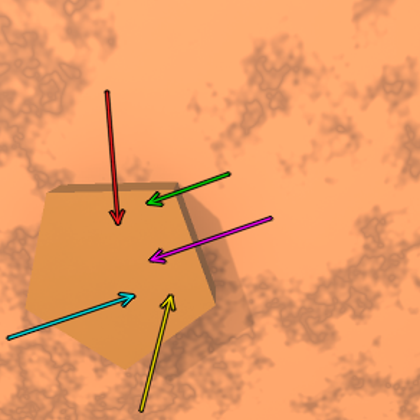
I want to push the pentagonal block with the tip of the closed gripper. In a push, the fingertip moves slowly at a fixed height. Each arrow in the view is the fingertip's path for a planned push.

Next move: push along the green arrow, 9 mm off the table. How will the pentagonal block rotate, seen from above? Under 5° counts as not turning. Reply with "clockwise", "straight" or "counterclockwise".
counterclockwise
